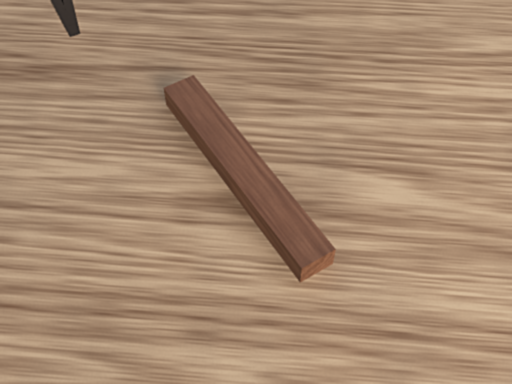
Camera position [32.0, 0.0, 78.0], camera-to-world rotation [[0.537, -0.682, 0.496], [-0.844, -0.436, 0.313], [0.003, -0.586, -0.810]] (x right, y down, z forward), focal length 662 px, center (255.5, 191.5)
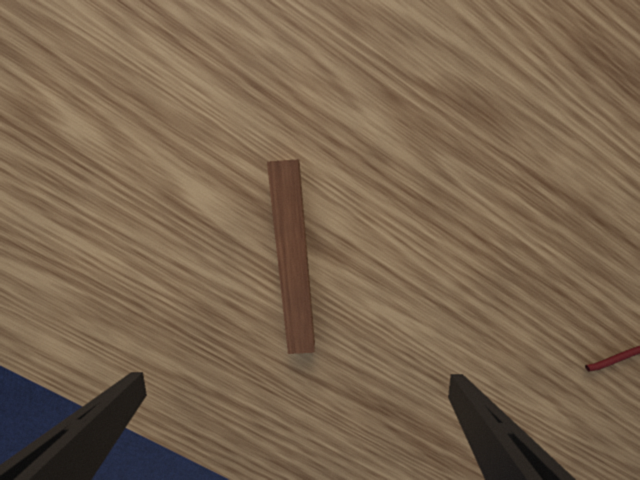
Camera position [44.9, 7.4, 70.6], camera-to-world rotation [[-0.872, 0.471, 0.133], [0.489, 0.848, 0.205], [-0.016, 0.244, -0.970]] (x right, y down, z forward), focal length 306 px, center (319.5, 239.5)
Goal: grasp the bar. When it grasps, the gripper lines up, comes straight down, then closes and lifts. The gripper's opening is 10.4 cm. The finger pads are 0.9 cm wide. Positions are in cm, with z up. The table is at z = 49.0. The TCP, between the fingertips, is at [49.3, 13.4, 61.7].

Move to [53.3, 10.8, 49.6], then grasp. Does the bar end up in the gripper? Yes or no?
Yes

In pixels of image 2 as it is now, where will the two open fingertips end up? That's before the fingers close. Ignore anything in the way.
[175, 262] and [317, 262]

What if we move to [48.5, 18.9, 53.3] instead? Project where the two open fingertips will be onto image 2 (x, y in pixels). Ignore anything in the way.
[281, 351] and [443, 352]
